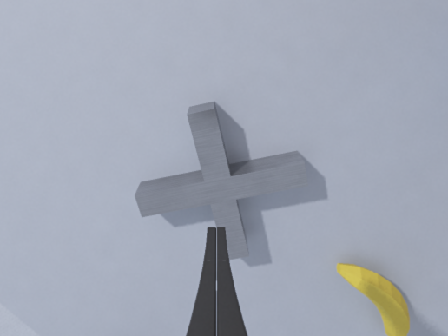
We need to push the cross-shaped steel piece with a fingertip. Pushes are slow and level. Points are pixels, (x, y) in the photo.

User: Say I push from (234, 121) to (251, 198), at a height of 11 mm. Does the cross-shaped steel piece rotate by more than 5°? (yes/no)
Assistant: yes

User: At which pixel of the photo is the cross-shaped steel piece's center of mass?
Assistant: (220, 183)

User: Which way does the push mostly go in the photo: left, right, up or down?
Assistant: down
